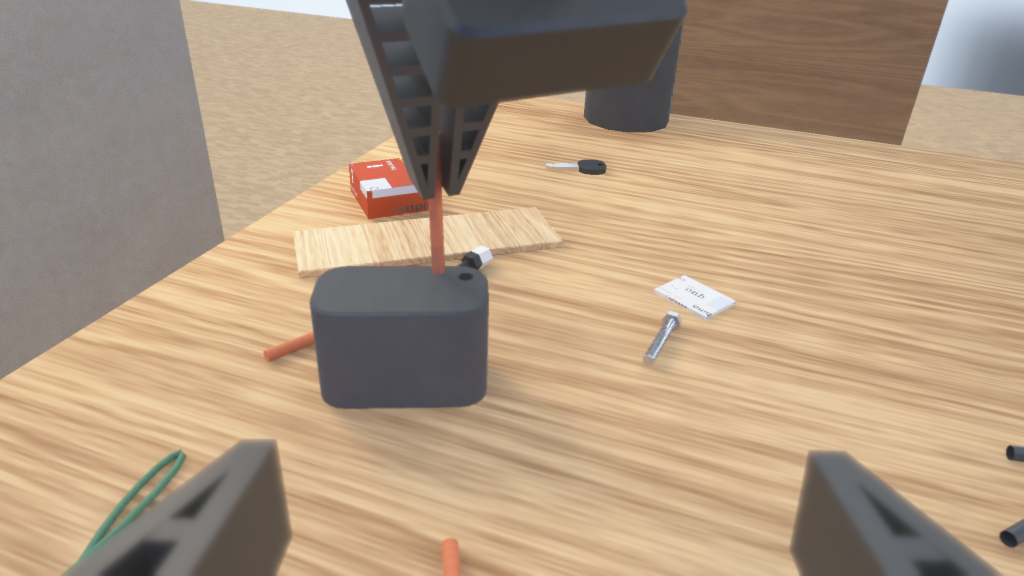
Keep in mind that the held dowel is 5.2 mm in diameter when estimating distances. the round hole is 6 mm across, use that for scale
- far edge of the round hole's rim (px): (465, 272)
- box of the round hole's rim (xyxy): [458, 272, 473, 280]
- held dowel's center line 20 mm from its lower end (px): (436, 225)
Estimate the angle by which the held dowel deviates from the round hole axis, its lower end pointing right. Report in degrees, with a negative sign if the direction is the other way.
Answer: +1
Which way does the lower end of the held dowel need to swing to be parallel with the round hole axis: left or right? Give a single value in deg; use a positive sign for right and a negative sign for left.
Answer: -1
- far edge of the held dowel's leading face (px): (438, 267)
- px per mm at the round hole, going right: 2.6
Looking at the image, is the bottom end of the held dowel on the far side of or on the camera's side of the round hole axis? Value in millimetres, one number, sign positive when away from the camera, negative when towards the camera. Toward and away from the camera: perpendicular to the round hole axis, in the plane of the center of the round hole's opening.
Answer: +4
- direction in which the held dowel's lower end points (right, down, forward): [-0.01, 0.85, 0.52]
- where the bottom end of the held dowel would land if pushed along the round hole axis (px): (438, 271)
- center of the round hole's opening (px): (465, 276)
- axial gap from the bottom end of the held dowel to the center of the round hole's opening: 0 mm
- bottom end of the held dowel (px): (438, 270)
